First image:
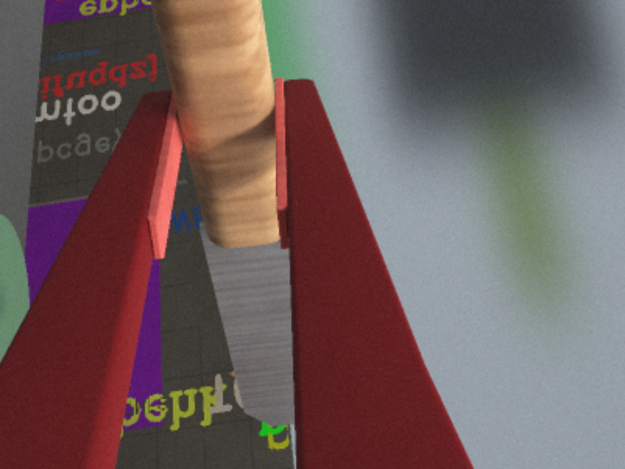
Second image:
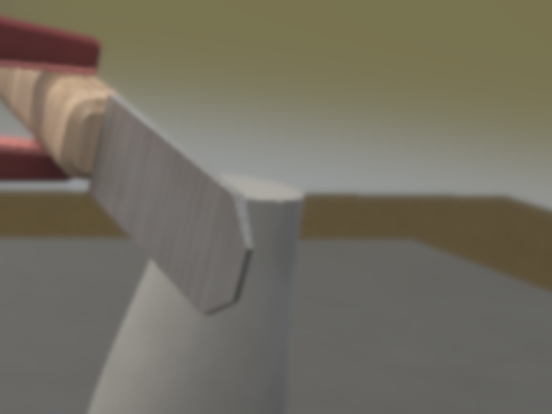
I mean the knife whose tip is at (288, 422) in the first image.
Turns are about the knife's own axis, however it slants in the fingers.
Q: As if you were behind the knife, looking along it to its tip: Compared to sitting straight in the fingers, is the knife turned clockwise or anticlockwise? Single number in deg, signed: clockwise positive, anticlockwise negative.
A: -2
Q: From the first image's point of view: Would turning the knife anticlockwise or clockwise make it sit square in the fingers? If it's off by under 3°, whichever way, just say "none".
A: none
